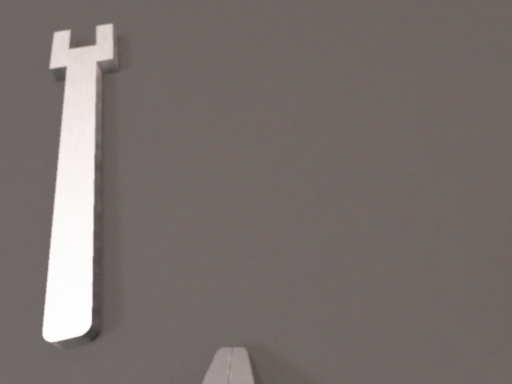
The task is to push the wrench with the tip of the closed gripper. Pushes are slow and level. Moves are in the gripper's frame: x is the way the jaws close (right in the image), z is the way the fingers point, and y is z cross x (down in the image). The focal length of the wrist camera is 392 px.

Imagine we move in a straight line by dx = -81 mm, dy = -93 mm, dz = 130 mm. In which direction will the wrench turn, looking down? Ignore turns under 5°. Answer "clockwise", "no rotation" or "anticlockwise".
anticlockwise
